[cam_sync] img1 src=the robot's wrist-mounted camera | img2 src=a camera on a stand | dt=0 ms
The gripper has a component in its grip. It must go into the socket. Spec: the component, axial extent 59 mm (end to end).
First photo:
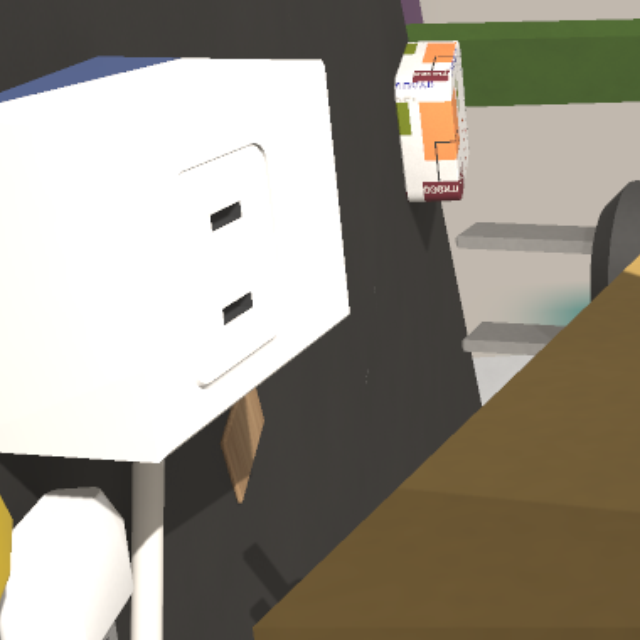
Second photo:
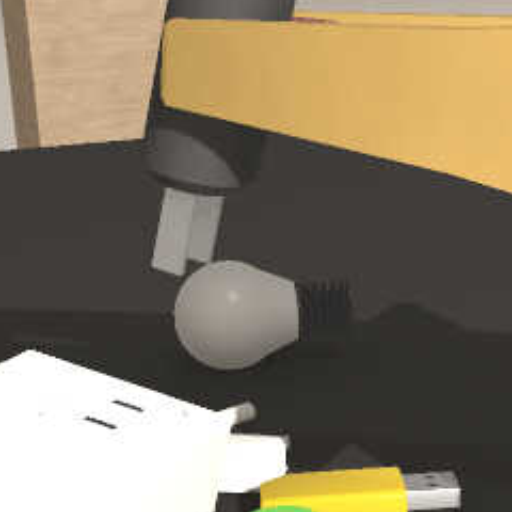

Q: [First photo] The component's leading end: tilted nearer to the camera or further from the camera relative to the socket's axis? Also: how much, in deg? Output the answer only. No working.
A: 0 deg
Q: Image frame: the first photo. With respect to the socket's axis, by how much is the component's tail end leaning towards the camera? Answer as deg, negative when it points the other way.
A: 0
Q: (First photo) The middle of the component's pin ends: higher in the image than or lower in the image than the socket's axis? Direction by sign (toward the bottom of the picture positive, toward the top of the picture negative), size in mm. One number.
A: 1.7
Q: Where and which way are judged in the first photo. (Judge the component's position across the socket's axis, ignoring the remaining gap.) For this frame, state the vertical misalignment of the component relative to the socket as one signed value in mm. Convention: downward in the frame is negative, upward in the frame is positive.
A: -1.7 mm
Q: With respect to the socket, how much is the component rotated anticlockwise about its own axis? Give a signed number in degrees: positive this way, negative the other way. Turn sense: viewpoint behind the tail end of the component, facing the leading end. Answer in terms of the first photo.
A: -1
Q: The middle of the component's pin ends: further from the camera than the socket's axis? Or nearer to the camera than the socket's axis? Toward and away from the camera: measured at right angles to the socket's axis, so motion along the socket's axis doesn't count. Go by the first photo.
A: nearer
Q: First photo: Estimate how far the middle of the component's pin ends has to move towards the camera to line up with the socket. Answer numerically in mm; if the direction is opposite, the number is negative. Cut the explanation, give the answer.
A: -9.2
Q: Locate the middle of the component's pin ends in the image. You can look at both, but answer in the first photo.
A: (467, 285)
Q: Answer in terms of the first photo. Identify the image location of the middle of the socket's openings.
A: (232, 262)
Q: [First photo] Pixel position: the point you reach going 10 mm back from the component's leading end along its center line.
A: (548, 289)
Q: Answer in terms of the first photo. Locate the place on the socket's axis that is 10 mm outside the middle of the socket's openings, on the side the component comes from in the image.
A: (303, 265)
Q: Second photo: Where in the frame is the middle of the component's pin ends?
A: (181, 265)
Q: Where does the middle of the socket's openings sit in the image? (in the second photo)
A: (114, 414)
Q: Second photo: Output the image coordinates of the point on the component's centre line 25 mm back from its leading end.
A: (204, 142)
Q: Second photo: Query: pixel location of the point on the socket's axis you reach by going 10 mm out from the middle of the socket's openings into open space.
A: (122, 370)
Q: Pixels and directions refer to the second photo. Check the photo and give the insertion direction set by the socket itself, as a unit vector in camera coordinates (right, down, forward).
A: [-0.21, 0.90, 0.37]
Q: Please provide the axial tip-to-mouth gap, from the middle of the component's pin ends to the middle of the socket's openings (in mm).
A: 35.9
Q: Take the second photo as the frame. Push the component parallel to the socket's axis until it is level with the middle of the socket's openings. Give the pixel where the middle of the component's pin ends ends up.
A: (151, 429)
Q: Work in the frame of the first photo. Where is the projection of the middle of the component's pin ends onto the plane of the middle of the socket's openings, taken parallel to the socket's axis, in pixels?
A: (190, 274)
